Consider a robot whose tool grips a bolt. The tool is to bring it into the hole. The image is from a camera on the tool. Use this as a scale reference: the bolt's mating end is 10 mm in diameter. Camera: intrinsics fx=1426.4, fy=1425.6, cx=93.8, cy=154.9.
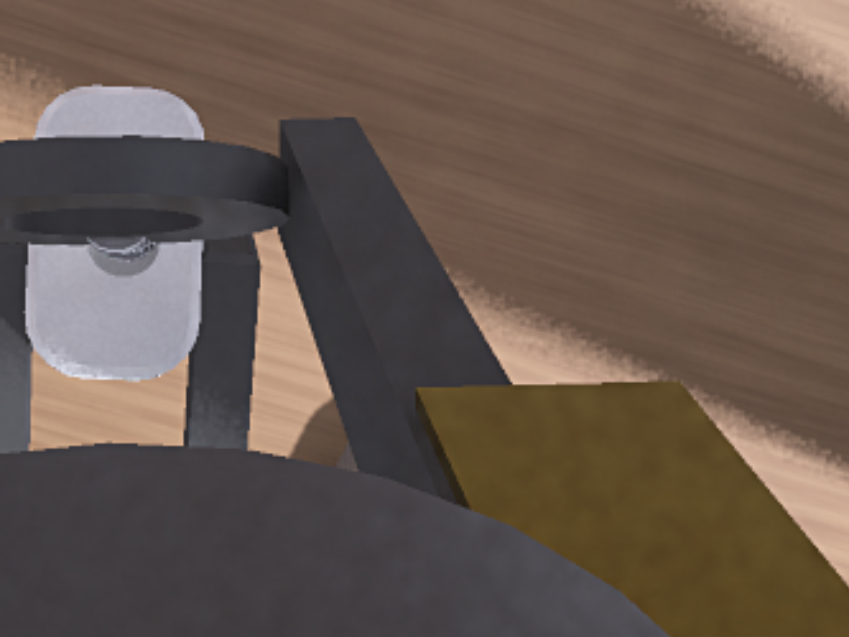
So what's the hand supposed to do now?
Tilt the bolt's rear end 8° to the right, pivoting on its tip. Then guide it straight in.
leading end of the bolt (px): (126, 225)
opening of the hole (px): (123, 240)
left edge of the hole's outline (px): (86, 240)
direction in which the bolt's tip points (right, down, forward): [0.14, 0.18, 0.97]
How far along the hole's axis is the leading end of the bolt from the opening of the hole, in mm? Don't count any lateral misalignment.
Hard to tell when looking along the axis: roughly 12 to 34 mm. A look from the side would help.
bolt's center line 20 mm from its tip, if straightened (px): (128, 203)
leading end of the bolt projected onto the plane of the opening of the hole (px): (124, 238)
